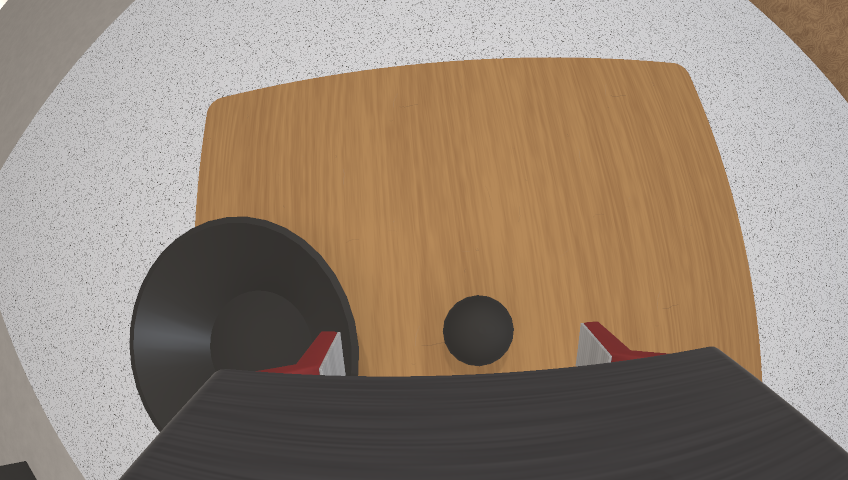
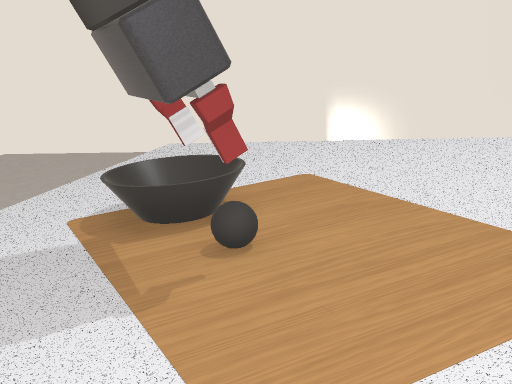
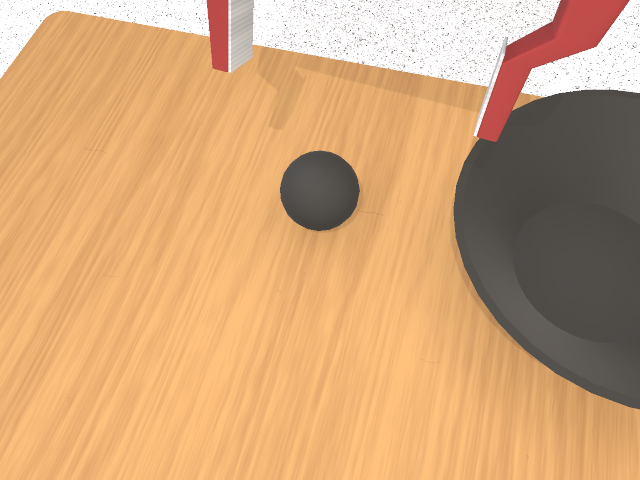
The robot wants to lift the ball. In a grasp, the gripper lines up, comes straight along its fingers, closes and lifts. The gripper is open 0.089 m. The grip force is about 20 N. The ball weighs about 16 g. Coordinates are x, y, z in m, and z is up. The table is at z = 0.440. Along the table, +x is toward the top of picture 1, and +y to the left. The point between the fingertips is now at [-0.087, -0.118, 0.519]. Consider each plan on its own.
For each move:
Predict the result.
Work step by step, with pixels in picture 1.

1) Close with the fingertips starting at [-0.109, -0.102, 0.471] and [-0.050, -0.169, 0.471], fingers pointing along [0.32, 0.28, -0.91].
Open fingertips: [423, 391] and [554, 271]
Their height above the table: 0.031 m
Way in: clear.
The fingers overlap it by 0.006 m from their tips.
They meet a corner or a slope.
That's too steep for friction to hold.
Answer: It slips out of the fingers as they lift.

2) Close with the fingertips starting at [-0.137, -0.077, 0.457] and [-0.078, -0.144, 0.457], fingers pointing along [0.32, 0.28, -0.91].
Open fingertips: [377, 438] and [504, 328]
Their height above the table: 0.017 m
Way in: a finger hits the ball at [505, 322].
Answer: A finger hits the ball on the way in.

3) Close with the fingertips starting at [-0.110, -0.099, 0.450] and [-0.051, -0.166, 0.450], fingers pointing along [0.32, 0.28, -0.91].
Open fingertips: [419, 387] and [538, 279]
Their height above the table: 0.010 m
Way in: clear.
The fingers overlap it by 0.025 m from their tips.
Width at the pads: 0.036 m
Once gripped, the pads press on it head-on.
Weight: about 16 g
Center of mass: [478, 330]
The pads can hold that.
Answer: It's held firmly, and lifts cleanly.

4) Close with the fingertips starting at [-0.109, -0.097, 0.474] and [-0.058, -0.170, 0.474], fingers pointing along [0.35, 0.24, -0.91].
Open fingertips: [413, 392] and [560, 286]
Their height above the table: 0.034 m
Way in: clear.
The fingers overlap it by 0.002 m from their tips.
They meet a corner or a slope.
That's too steep for friction to hold.
Answer: It slips out as the fingers close.

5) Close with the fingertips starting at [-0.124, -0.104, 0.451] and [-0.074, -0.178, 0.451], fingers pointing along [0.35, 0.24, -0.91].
Open fingertips: [429, 414] and [561, 318]
Their height above the table: 0.011 m
Way in: clear.
The fingers overlap it by 0.007 m from their tips.
They only catch its edge, so the first finger pushes it aside.
Answer: A finger catches its edge, and pushes it aside.

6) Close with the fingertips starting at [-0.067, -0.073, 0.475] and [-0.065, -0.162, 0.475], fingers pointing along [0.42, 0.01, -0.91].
Open fingertips: [363, 306] and [544, 300]
Their height above the table: 0.035 m
Way in: a finger hits the bowl at [348, 335].
Answer: A finger hits the bowl on the way in.
